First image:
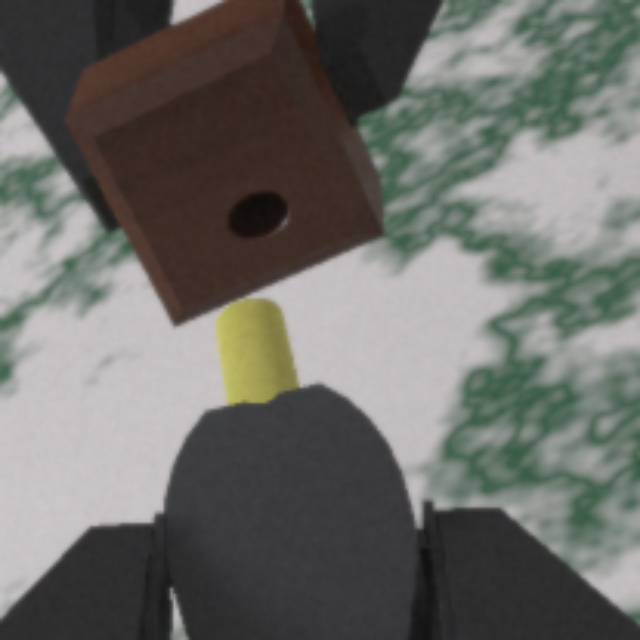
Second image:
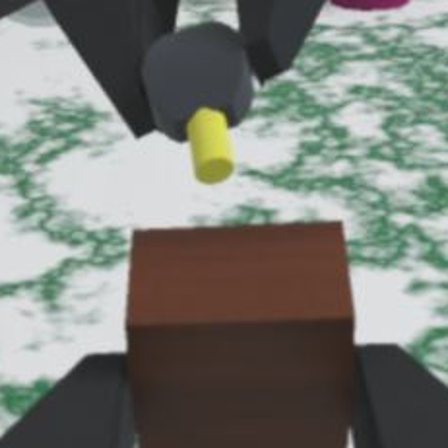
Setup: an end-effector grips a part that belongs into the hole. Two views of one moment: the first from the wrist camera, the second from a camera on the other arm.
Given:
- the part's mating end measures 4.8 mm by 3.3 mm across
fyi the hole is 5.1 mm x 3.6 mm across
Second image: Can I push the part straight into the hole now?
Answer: No. Tilt the part's rear end 5° to the right and 7° toward the viewer, pivoting on its tip. Turn it 13° anticlockwise, as seen from its rear end. Shift the part 1.1 mm to the right and 1.8 mm away from the viewer. Then slide it straight in.

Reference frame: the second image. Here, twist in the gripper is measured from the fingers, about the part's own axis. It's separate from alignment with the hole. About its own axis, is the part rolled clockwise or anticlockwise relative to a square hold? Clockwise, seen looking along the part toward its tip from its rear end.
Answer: Anticlockwise
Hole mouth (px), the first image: (258,216)
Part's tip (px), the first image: (248,319)
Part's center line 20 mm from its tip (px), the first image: (277,469)
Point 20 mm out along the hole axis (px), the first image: (249,313)
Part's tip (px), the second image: (214,171)
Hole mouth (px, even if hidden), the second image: (226,326)
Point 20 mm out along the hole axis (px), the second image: (224,214)
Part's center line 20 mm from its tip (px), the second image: (202,104)
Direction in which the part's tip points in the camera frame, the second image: [0.04, 0.61, -0.79]
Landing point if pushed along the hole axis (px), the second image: (215,312)
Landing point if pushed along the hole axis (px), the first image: (259,191)
